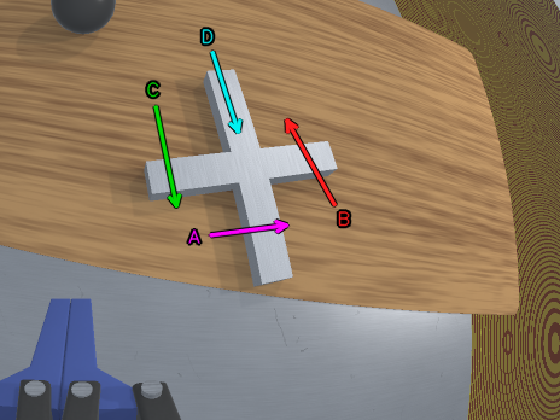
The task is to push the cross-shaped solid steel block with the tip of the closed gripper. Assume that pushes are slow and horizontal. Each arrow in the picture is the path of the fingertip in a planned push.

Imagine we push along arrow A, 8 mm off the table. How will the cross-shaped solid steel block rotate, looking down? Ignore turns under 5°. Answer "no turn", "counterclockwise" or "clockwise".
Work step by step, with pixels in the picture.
The push goes from (211, 235) to (286, 225).
In the picture, it goes mostly right.
The center of mass is at (246, 169).
The push's line passes below the center of mass.
Pushing right, below the center of mass, turns it counterclockwise.
Answer: counterclockwise
